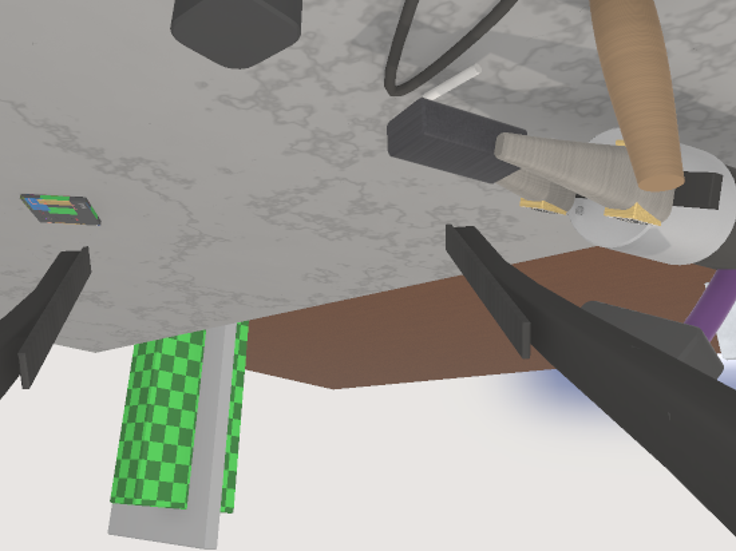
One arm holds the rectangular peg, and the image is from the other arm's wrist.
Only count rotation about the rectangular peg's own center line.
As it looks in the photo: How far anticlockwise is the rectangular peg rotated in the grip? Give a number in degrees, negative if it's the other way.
24
